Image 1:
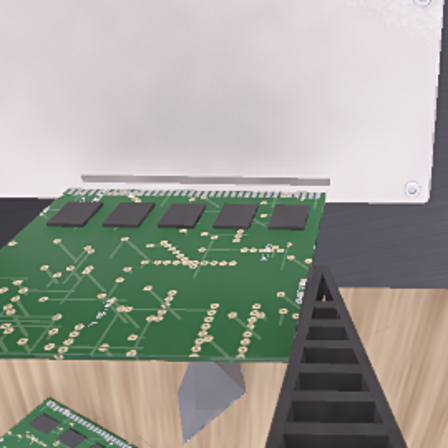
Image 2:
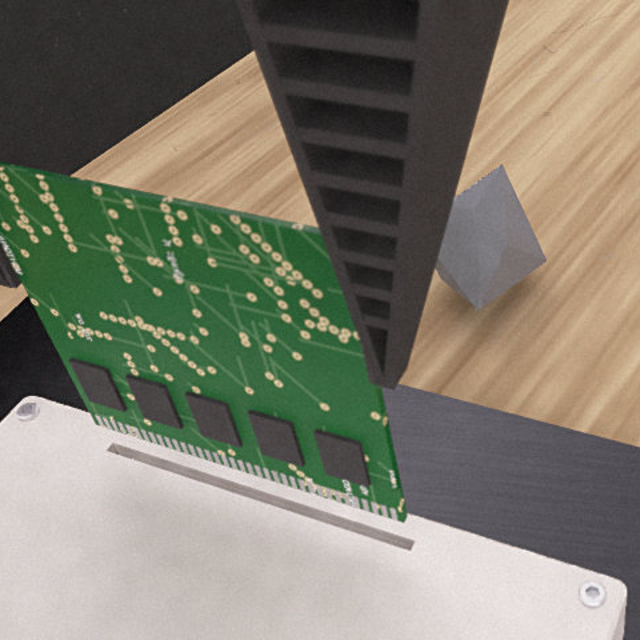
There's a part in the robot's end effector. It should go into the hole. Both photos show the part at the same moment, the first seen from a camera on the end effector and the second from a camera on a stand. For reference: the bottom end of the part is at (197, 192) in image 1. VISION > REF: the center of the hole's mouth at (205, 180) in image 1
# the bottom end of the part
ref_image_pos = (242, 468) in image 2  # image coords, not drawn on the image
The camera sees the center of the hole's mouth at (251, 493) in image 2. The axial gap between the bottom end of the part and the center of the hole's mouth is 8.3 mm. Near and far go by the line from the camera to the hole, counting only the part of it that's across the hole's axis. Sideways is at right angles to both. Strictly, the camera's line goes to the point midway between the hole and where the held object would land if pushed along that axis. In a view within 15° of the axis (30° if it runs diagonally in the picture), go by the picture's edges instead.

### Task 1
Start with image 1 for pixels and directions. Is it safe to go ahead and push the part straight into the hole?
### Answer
Yes. It's lined up and straight, so guide it straight in.

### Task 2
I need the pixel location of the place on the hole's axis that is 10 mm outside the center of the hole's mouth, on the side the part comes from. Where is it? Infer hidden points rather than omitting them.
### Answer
(196, 195)

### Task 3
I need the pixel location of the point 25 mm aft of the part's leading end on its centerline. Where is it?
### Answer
(169, 237)

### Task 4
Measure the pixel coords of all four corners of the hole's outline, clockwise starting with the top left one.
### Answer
(82, 174), (327, 178), (327, 185), (85, 182)

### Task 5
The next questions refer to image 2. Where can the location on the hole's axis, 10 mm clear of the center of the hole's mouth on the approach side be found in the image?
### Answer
(239, 463)

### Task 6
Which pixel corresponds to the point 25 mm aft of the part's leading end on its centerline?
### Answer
(210, 384)

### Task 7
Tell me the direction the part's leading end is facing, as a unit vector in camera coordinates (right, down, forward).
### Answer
[0.09, 0.73, 0.68]

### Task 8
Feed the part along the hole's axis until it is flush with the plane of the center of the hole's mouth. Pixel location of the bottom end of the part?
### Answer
(251, 493)

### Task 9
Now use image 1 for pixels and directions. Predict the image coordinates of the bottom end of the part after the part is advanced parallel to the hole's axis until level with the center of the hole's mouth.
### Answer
(205, 180)

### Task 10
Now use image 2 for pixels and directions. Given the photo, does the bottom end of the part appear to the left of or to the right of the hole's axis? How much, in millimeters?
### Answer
0.0 mm
